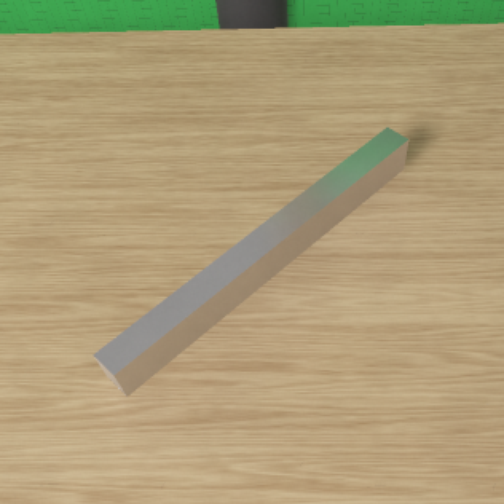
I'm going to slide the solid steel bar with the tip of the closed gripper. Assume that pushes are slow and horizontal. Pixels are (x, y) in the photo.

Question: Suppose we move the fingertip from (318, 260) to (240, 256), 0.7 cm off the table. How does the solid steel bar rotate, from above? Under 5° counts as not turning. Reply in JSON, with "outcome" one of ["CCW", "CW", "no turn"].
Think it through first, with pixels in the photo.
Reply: In the photo, it goes mostly left.
The center of mass is at (268, 250). Projected to the push's height, it's at (269, 256).
The push's line passes through the center of mass.
Pushing left, through the center of mass, slides it with almost no turn.
Answer: {"outcome": "no turn"}
